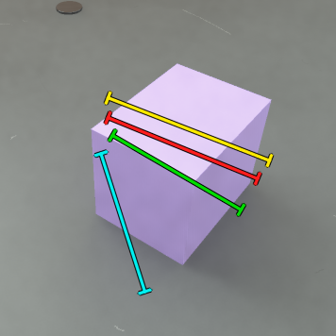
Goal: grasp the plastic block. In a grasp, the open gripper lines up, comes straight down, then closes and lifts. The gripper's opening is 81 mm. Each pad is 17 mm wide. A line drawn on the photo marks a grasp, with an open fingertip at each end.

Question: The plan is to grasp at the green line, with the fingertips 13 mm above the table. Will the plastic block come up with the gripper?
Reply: Yes
